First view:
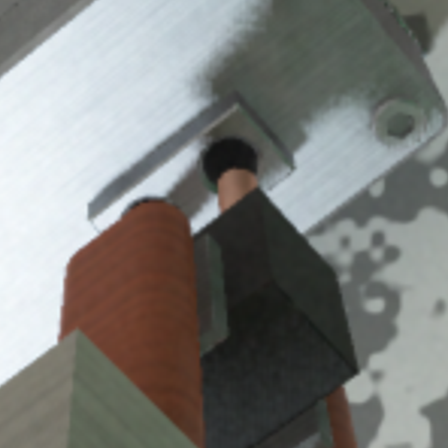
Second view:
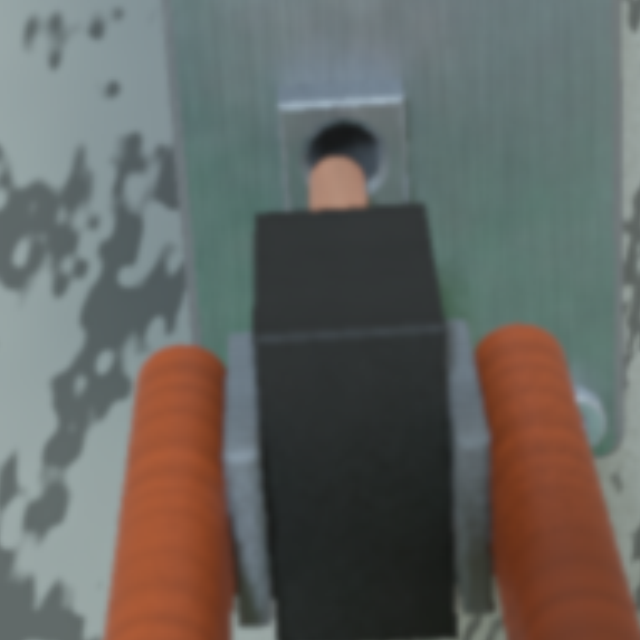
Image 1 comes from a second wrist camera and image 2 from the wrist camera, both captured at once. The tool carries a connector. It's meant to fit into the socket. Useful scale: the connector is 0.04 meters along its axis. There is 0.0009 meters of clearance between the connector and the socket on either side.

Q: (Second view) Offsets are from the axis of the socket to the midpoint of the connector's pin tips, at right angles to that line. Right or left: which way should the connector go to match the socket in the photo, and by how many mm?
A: Right, 0.8 mm
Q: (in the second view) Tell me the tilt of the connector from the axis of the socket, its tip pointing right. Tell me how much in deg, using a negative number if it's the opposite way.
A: 0
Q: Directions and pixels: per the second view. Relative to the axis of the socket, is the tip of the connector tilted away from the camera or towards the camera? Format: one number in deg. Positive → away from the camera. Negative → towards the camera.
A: 0
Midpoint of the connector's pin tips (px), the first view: (197, 218)
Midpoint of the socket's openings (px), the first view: (191, 196)
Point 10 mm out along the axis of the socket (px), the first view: (193, 233)
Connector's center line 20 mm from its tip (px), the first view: (202, 301)
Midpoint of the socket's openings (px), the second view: (348, 221)
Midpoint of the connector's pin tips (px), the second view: (340, 245)
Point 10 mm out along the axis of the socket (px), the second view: (352, 270)
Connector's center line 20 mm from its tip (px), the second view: (348, 354)
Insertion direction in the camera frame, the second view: [-0.01, -0.35, 0.94]
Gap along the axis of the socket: 4.8 mm
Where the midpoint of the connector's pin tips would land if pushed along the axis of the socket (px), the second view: (339, 222)
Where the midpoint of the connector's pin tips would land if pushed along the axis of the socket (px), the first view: (196, 201)
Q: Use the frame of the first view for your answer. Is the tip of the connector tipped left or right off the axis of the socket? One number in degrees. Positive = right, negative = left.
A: 0
